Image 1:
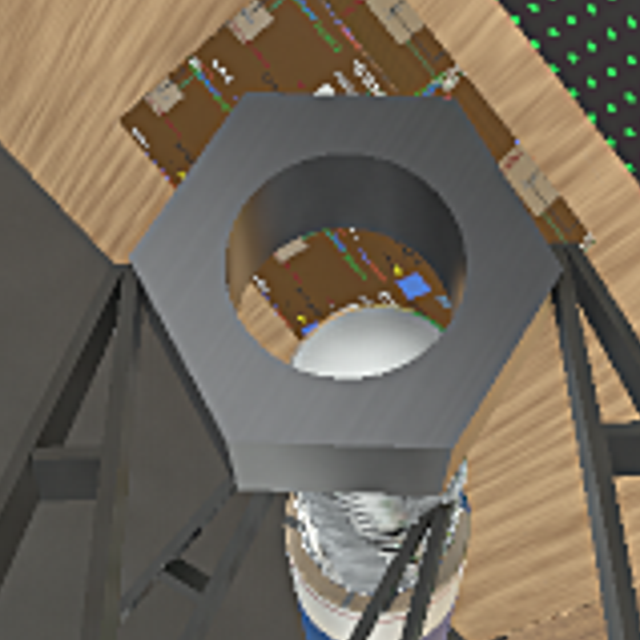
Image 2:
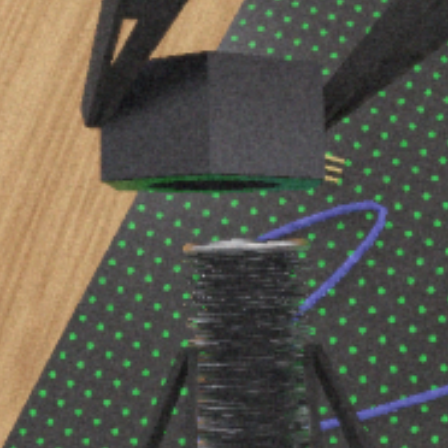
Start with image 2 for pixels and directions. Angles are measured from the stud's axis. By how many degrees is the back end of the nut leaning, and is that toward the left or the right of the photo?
2°, toward the right.
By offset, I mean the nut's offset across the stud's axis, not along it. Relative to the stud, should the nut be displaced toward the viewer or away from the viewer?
Toward the viewer
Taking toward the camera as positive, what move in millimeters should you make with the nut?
2 mm
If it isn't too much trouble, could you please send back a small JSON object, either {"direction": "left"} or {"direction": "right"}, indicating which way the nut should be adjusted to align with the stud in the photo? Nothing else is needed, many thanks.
{"direction": "right"}
